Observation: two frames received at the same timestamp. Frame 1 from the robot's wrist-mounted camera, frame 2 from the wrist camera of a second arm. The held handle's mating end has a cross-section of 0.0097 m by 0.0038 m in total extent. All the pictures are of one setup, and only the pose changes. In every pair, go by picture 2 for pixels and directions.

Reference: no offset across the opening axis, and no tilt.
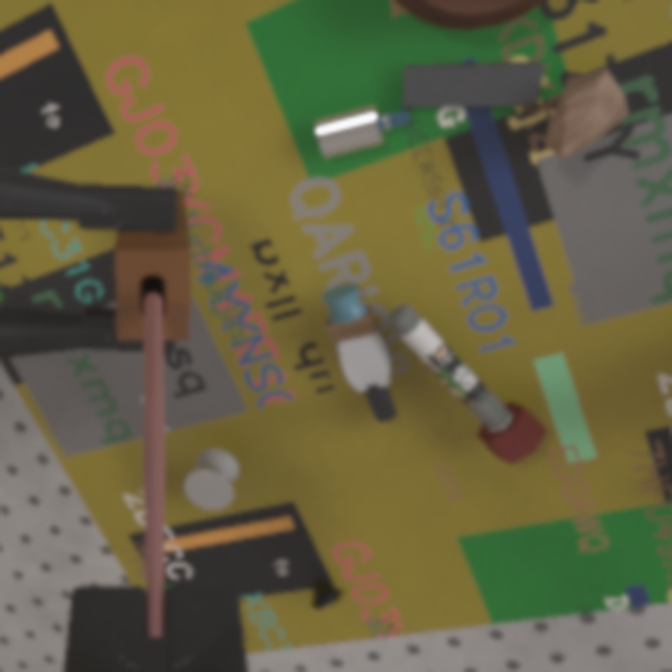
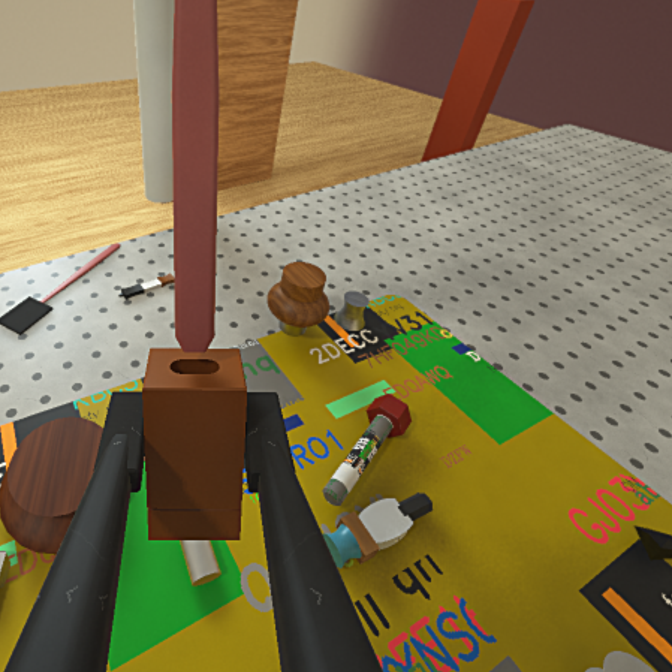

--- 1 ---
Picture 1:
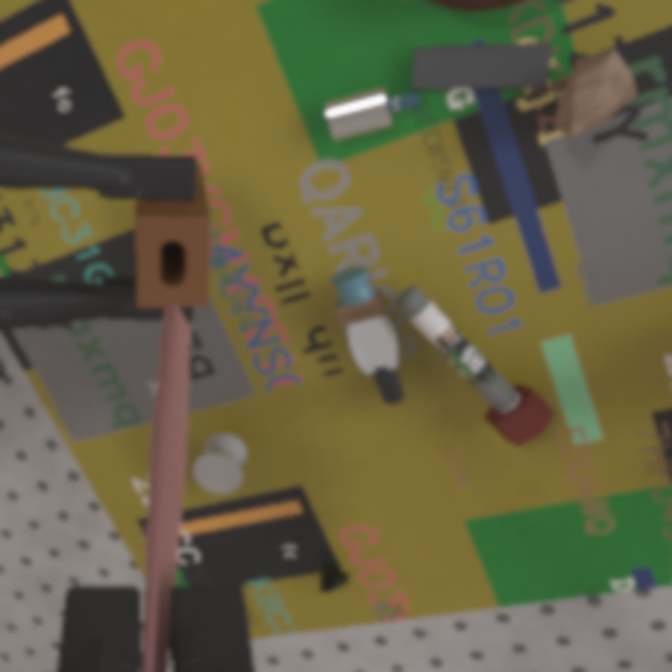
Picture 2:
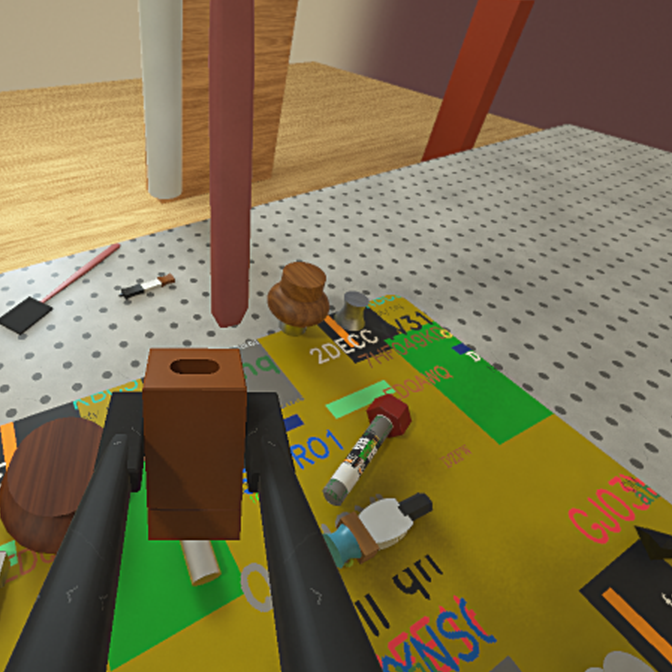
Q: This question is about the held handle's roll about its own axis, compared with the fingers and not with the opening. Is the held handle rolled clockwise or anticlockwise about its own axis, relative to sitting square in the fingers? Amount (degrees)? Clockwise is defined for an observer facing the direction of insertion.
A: anticlockwise, 24 degrees

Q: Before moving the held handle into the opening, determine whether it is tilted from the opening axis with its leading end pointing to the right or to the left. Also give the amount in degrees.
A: right, 1 degree

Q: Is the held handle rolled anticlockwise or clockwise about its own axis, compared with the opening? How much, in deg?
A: anticlockwise, 24 degrees

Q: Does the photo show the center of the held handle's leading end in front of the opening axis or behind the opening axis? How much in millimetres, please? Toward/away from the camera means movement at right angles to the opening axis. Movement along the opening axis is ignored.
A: behind, 1 mm
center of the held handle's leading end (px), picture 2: (229, 323)

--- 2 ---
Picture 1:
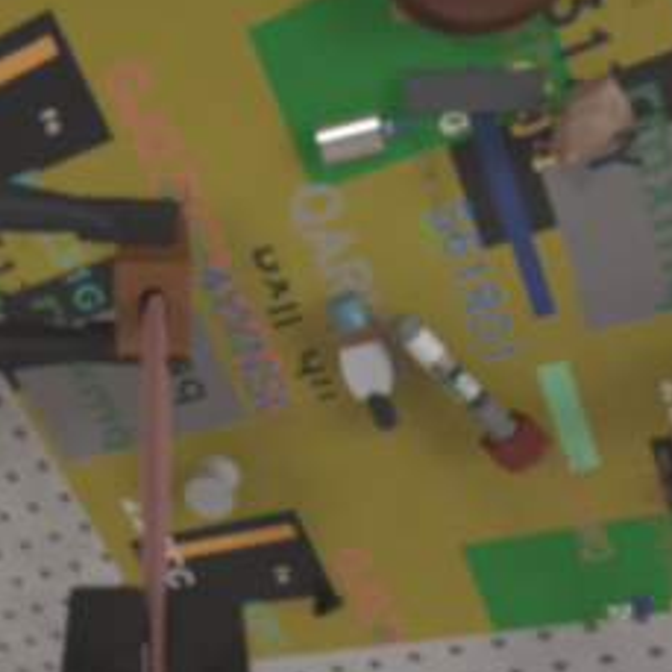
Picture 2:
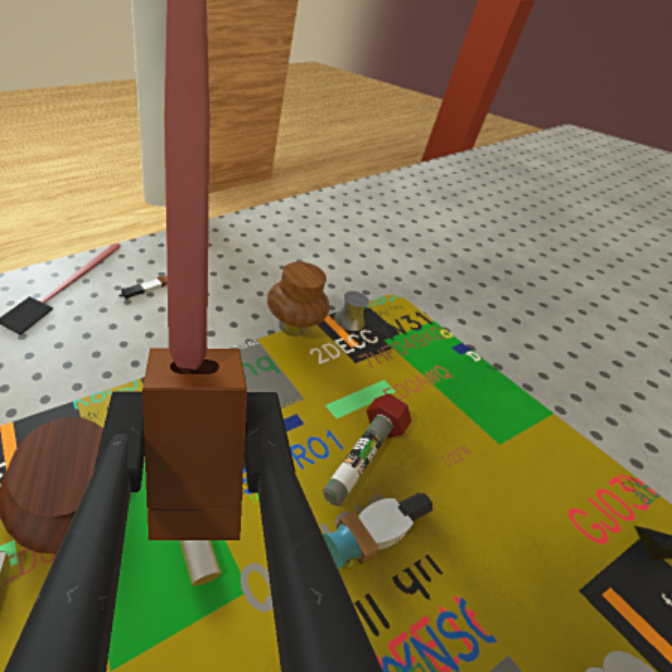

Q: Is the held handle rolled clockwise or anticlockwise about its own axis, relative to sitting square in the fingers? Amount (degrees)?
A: clockwise, 13 degrees

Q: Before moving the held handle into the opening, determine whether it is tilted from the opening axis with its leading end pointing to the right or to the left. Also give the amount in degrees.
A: 0 degrees

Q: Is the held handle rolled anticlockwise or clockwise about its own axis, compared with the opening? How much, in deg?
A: clockwise, 13 degrees

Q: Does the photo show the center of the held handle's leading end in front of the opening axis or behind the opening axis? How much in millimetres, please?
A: 0 mm
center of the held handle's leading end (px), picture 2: (187, 365)

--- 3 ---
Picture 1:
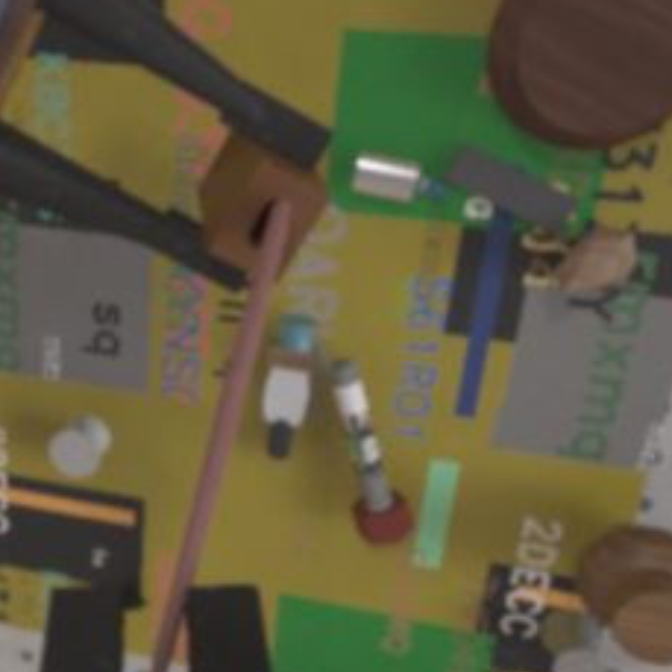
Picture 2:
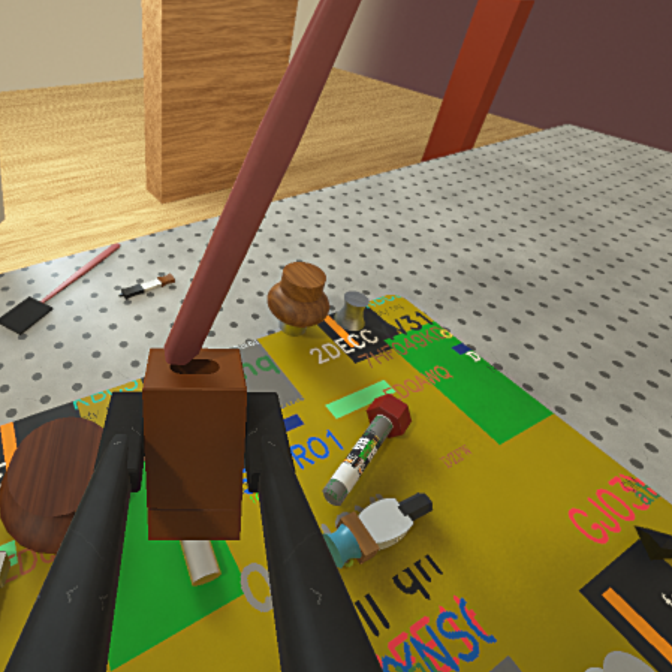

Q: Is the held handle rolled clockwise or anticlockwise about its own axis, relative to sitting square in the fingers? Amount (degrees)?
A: clockwise, 2 degrees

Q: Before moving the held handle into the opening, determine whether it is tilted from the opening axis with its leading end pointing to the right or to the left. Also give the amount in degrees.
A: left, 21 degrees

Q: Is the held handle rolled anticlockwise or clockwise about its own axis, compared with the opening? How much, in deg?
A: anticlockwise, 24 degrees

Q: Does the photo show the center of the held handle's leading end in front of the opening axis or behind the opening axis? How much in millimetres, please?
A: behind, 1 mm
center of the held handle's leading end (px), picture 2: (176, 361)
